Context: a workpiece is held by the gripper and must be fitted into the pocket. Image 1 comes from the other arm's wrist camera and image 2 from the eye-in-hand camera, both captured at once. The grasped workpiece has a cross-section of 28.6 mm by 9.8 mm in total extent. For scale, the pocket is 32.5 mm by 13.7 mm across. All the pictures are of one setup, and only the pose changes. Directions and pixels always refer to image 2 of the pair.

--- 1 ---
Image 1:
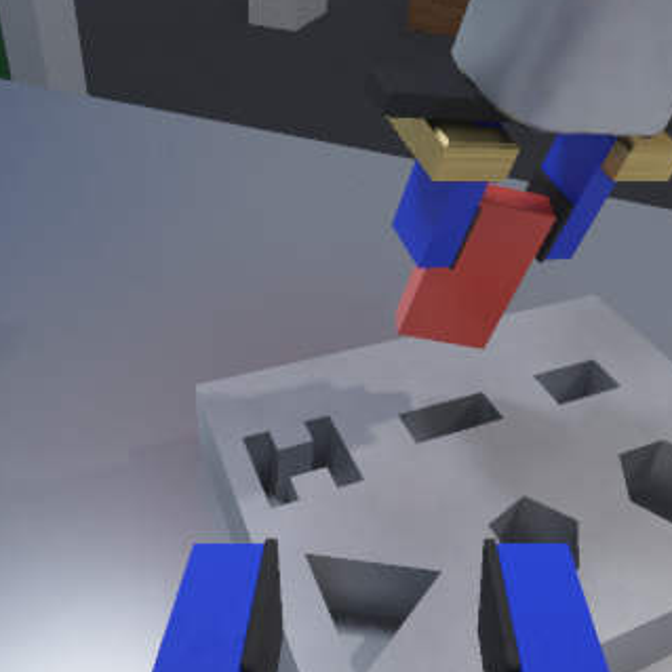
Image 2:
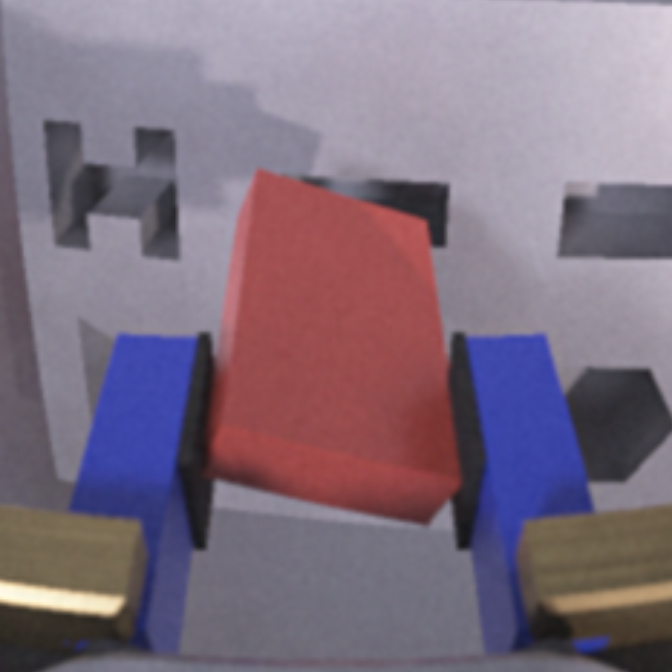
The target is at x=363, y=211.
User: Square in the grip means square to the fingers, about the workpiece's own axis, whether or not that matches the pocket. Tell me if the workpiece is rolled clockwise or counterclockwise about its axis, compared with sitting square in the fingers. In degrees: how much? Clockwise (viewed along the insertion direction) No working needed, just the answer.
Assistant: clockwise, 21°
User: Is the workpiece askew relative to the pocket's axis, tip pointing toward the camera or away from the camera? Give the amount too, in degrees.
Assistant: toward, 9°
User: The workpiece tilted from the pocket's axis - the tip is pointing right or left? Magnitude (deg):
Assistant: left, 10°

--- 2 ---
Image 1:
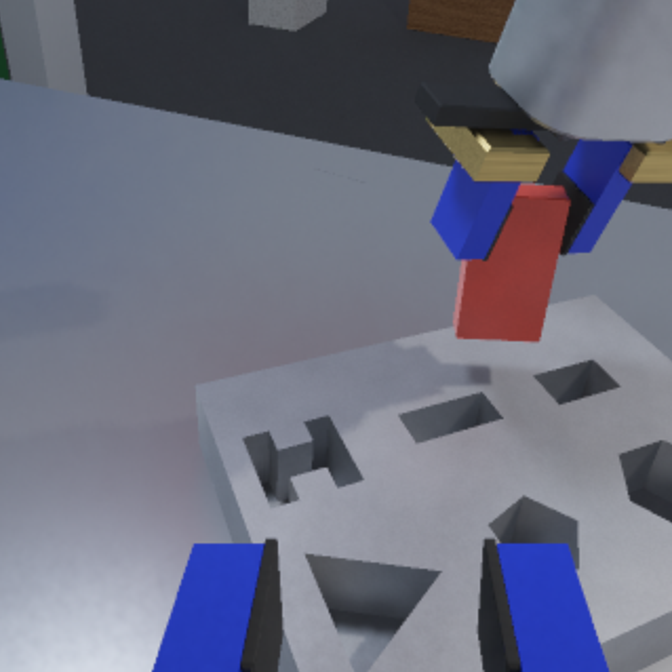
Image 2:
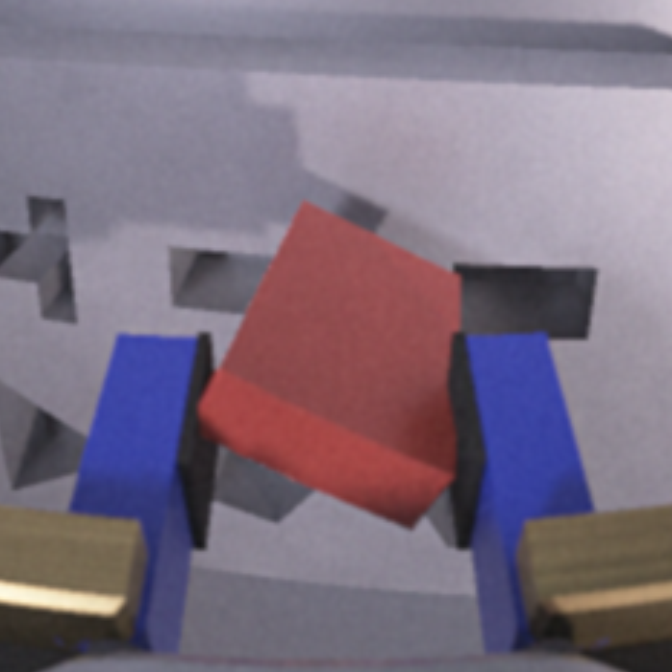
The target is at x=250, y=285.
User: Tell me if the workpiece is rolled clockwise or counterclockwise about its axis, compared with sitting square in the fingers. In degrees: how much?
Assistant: clockwise, 26°
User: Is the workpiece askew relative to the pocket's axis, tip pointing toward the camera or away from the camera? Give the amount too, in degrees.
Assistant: away, 2°
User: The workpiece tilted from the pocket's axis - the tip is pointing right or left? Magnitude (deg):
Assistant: right, 1°

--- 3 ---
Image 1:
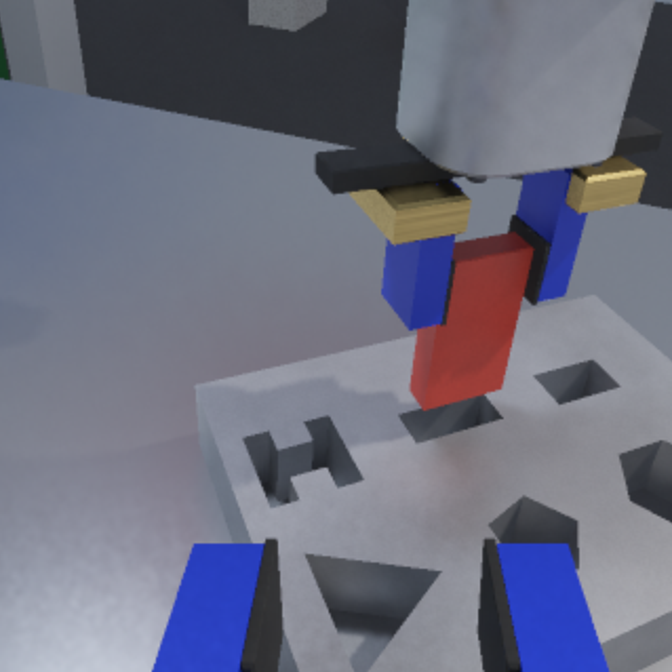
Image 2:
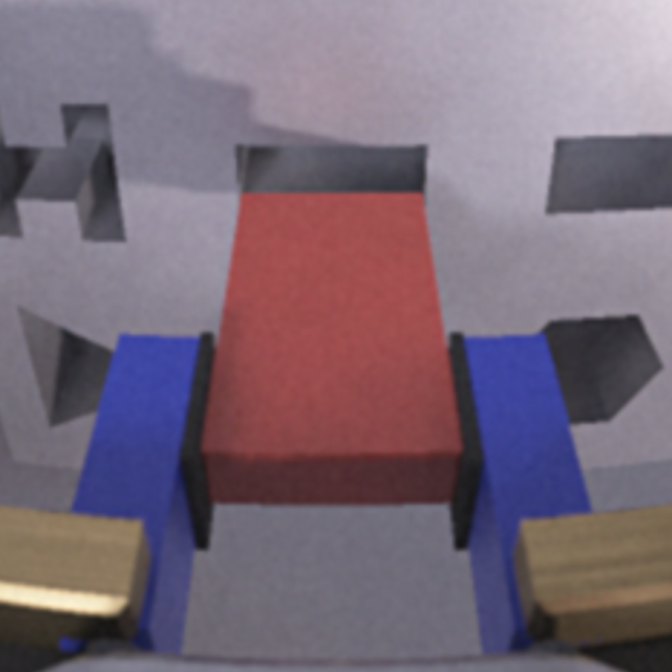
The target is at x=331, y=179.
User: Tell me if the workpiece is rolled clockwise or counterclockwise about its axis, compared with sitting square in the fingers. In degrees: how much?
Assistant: 0°
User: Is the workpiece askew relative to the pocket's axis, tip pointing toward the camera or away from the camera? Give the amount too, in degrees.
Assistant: 0°
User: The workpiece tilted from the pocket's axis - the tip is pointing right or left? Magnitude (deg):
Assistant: 0°

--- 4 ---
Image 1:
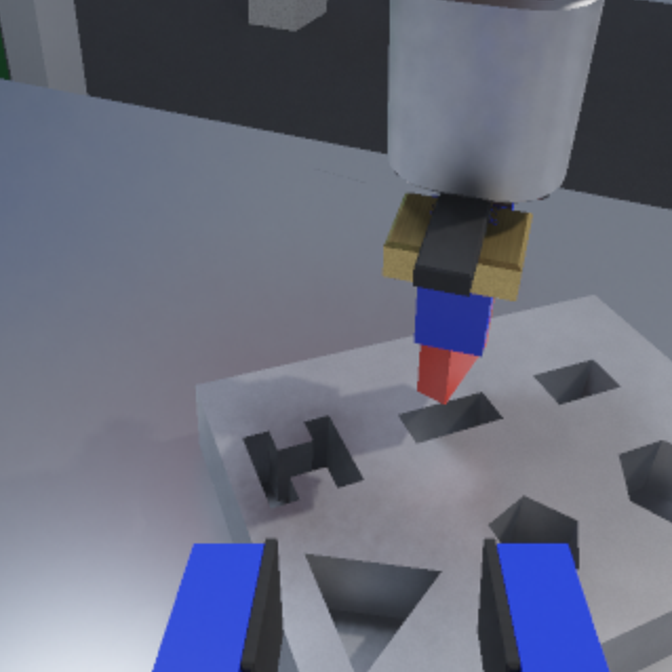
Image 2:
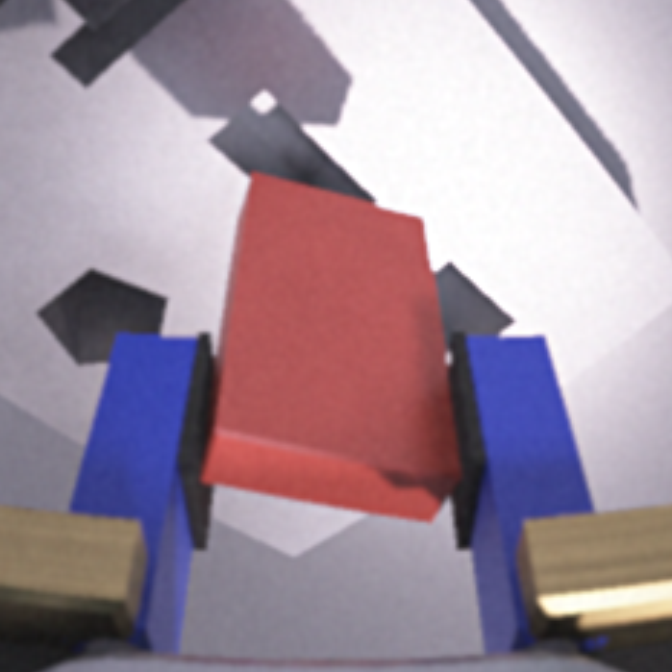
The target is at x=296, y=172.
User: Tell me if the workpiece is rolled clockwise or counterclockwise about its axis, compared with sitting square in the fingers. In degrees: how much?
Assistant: clockwise, 17°
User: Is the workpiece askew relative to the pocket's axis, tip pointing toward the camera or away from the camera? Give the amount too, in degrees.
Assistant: away, 4°
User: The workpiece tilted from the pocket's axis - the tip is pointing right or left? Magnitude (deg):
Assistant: right, 10°

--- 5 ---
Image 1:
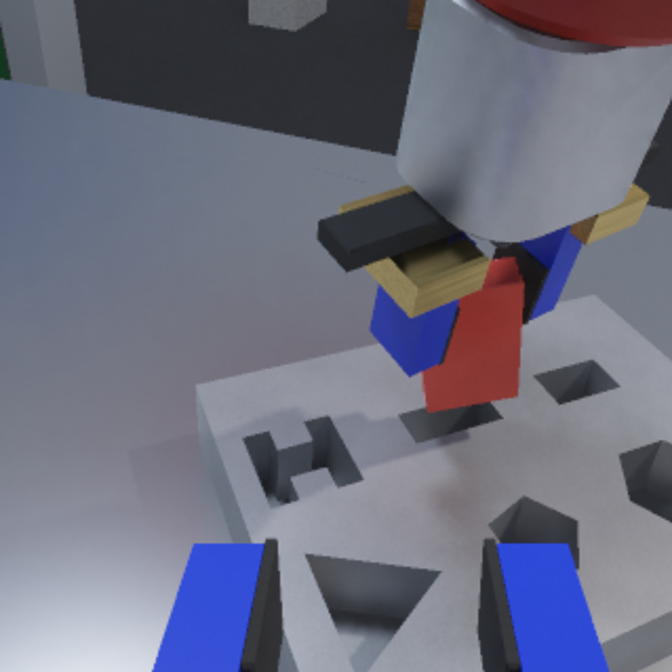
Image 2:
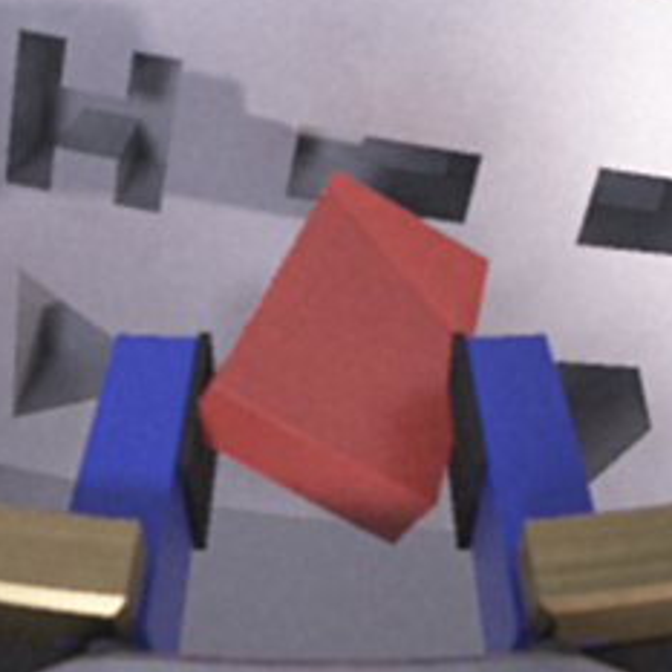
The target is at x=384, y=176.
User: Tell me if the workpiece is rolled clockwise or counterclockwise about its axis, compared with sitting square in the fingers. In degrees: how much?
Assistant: clockwise, 28°
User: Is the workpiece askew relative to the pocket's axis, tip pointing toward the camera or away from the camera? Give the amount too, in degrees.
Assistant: toward, 1°
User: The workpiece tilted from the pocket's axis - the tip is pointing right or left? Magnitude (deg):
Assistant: right, 18°
